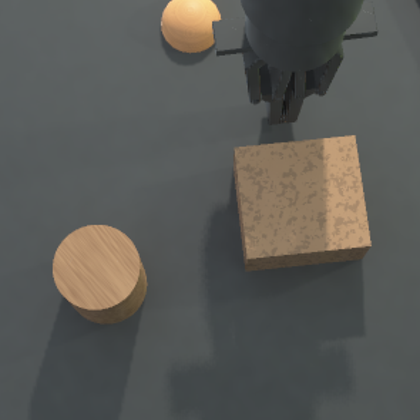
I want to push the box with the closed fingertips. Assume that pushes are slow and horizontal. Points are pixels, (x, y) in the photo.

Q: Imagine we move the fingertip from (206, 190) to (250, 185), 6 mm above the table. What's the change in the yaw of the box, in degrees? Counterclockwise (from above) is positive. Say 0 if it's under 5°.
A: -10
